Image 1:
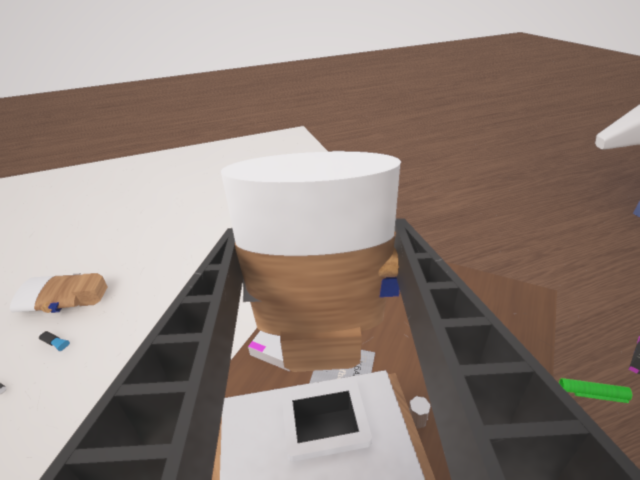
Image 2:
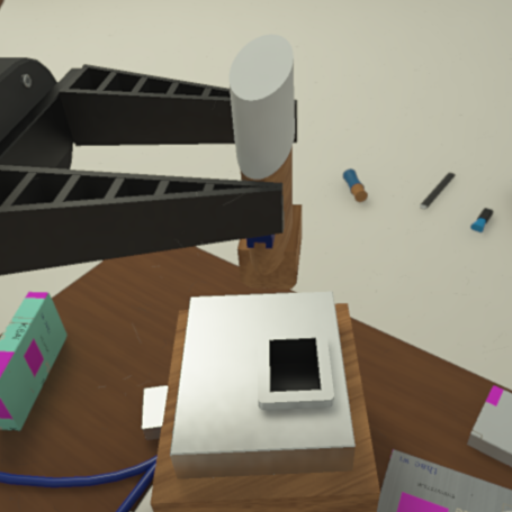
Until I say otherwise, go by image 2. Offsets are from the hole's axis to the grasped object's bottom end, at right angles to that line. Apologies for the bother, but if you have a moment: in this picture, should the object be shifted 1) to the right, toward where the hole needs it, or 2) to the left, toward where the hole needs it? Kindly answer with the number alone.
1
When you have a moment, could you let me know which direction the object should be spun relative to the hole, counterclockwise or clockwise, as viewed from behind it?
Counterclockwise
